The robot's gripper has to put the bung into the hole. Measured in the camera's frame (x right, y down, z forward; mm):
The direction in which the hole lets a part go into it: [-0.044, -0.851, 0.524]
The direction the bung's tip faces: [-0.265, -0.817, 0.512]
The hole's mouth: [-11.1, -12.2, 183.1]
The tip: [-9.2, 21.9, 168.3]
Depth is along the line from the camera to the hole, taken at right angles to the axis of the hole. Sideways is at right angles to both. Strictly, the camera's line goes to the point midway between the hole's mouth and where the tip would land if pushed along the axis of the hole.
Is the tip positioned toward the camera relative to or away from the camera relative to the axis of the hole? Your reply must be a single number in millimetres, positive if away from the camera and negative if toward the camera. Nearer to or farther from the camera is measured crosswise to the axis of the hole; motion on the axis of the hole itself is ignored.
5
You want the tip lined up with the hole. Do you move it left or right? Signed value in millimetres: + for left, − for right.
1
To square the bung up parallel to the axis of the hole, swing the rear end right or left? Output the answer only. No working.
left
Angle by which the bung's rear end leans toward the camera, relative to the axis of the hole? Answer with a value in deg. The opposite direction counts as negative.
1
